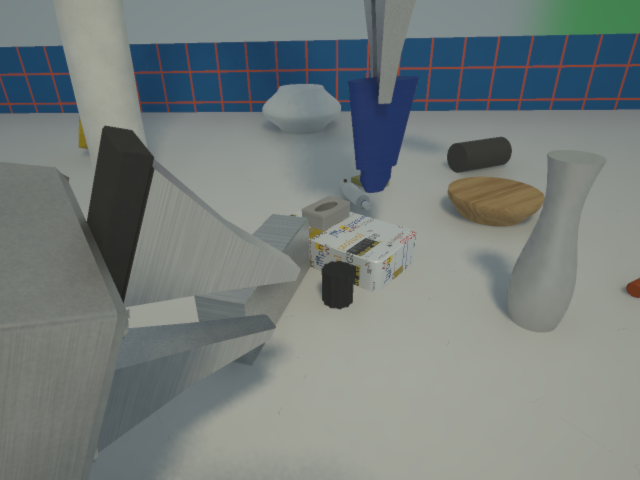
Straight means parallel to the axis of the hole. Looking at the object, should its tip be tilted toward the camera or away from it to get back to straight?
toward

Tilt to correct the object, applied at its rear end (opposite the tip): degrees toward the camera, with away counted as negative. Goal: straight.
-5°

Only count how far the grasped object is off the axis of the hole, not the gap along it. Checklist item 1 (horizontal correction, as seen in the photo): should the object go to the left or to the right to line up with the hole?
Left

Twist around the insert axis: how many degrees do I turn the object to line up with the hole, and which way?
33°, counterclockwise

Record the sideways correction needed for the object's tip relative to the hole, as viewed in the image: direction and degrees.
Right, 2°

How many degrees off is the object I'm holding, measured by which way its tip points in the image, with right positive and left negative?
-2°

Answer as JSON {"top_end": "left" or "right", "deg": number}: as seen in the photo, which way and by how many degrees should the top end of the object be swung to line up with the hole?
{"top_end": "left", "deg": 2}

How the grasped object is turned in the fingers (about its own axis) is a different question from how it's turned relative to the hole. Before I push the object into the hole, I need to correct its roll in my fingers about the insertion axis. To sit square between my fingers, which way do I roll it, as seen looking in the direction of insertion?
Clockwise

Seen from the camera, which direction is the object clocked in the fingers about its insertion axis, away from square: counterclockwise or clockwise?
counterclockwise
